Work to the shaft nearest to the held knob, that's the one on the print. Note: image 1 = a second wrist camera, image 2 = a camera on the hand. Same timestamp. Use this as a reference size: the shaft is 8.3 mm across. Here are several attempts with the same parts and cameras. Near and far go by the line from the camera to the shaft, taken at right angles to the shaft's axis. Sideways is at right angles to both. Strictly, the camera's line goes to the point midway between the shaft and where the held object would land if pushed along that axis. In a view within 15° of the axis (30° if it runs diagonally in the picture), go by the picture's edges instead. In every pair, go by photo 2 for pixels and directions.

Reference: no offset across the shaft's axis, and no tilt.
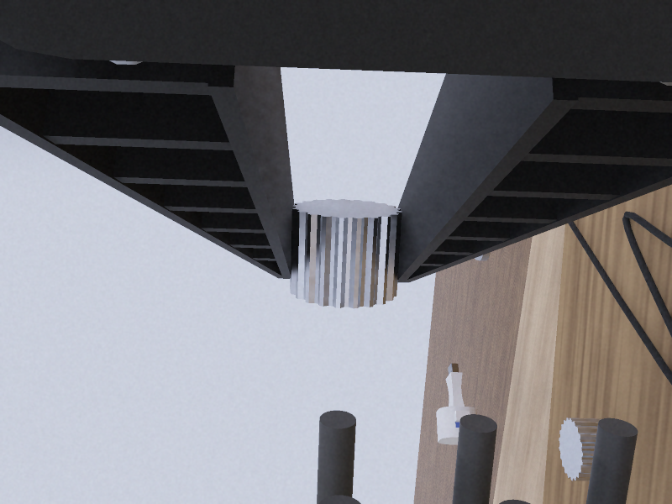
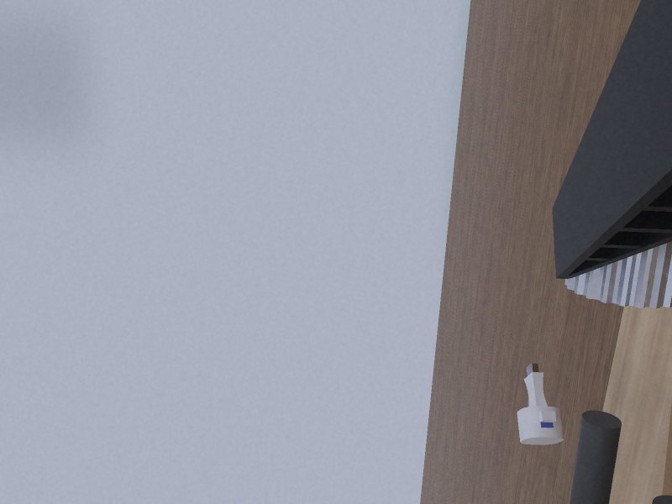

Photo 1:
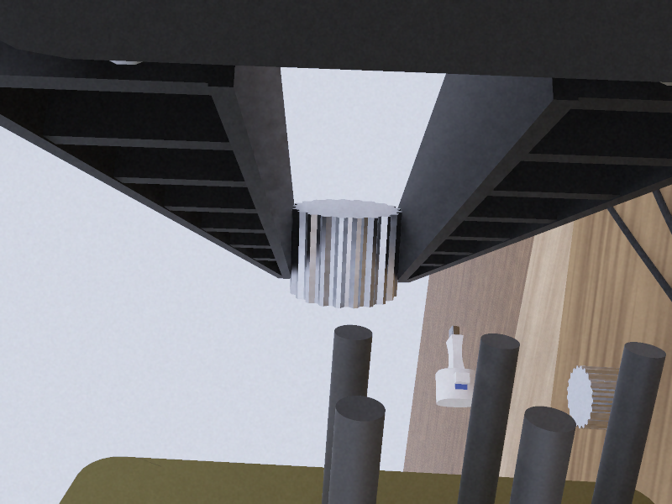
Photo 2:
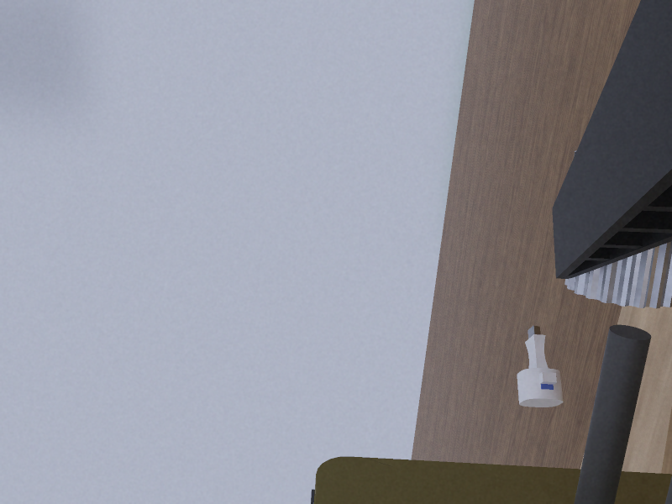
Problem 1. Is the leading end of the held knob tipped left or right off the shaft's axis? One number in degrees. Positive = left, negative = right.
-2.5
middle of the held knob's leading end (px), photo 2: (621, 290)
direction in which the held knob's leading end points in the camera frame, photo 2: [-0.04, 0.97, 0.24]
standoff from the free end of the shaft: 9 mm

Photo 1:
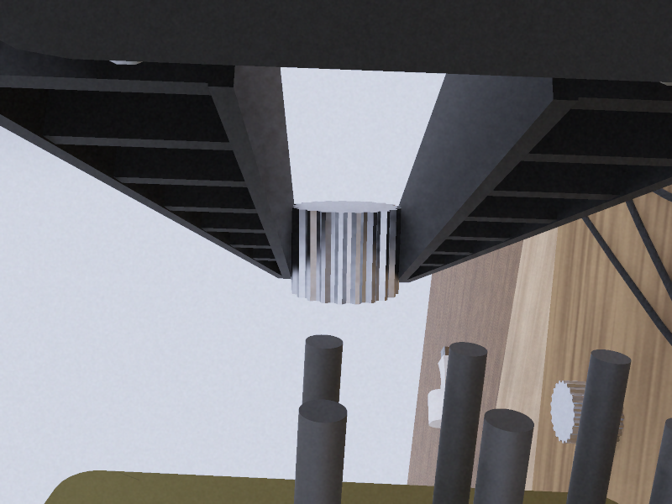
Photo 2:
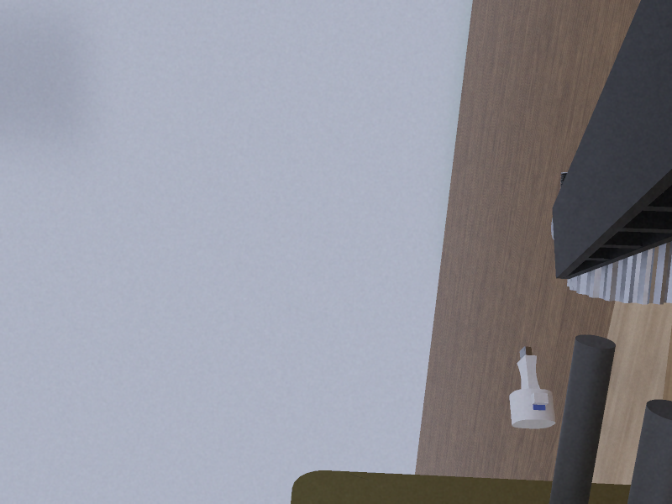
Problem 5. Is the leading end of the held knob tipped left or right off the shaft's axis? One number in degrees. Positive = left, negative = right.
-3.7
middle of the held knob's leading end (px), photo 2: (624, 290)
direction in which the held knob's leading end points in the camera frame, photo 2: [-0.01, 0.98, 0.18]
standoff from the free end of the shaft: 12 mm

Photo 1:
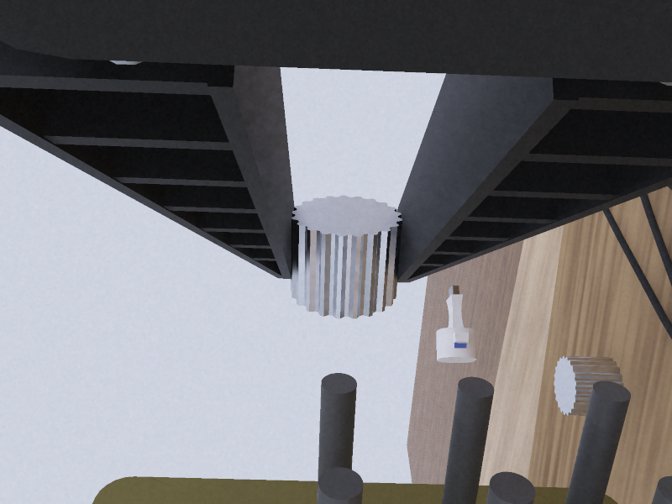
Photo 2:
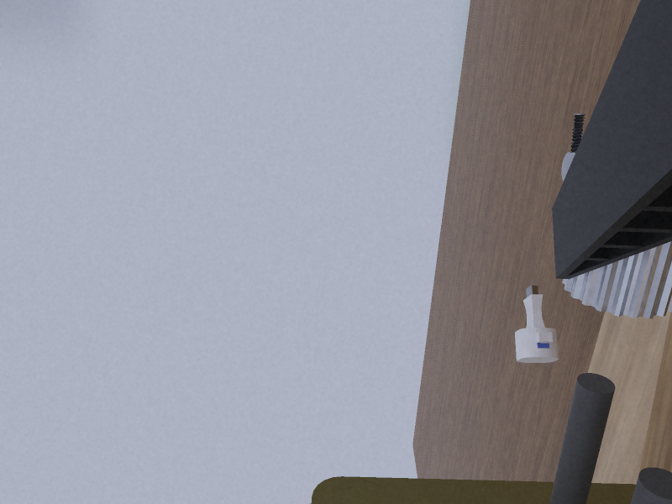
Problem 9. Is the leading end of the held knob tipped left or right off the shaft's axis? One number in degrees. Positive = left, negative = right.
0.6
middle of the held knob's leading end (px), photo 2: (617, 291)
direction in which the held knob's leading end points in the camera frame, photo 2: [-0.03, 0.91, 0.42]
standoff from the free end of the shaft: 23 mm

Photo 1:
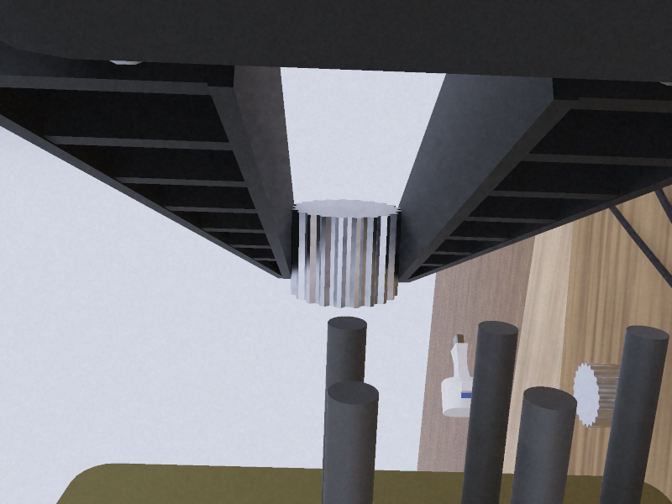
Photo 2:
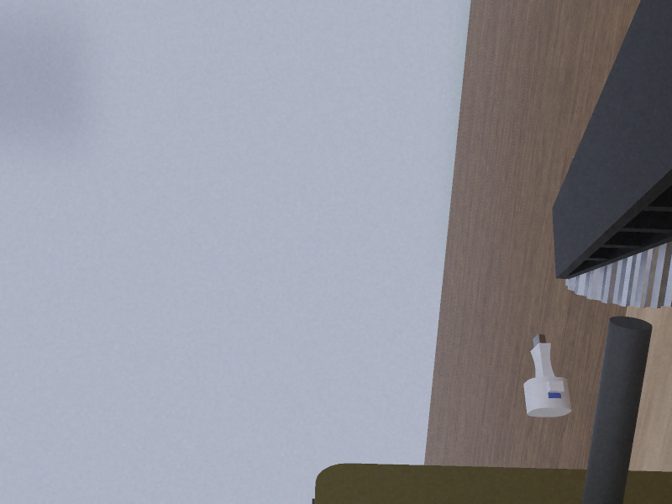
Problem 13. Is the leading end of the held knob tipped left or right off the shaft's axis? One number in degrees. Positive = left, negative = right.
-0.7
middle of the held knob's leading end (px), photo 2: (622, 290)
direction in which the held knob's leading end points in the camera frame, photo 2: [-0.02, 0.97, 0.24]
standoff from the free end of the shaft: 6 mm

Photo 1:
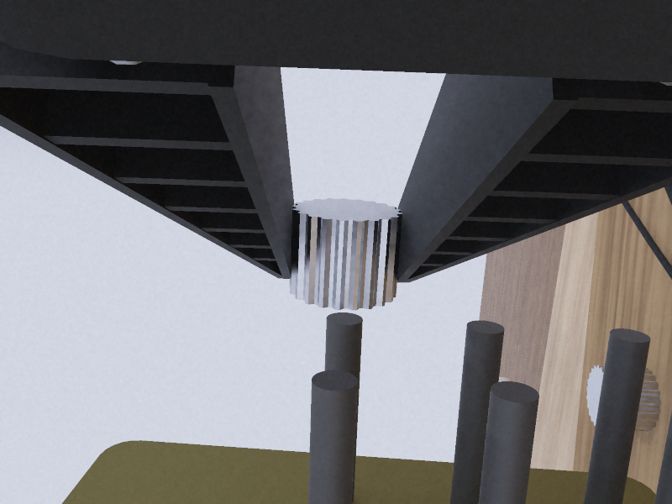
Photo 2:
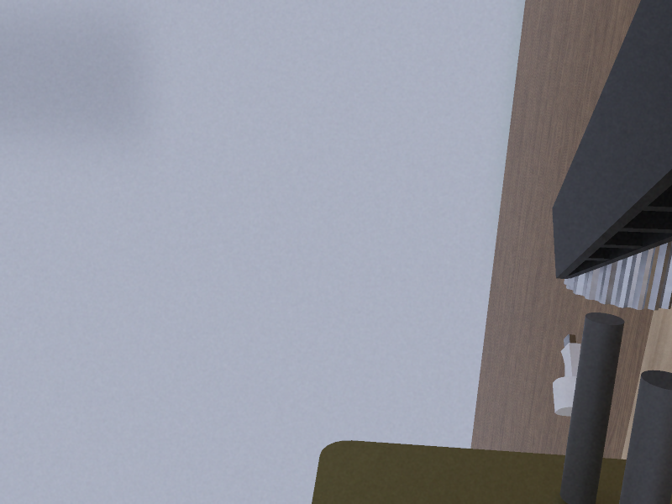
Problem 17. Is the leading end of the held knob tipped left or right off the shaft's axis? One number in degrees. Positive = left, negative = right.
1.2
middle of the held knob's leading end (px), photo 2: (620, 291)
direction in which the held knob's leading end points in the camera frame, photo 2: [-0.05, 0.96, 0.27]
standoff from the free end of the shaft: 9 mm
